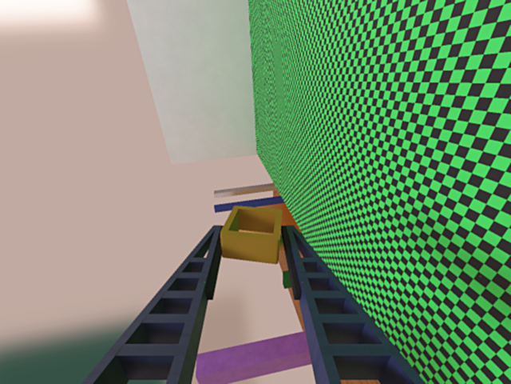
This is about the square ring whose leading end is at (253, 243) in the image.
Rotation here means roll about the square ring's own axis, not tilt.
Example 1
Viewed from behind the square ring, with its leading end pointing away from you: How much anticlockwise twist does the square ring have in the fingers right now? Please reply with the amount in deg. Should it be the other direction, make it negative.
-9

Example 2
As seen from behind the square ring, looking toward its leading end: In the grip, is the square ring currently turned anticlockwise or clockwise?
Clockwise

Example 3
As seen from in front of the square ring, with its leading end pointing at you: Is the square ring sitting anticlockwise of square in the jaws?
Yes
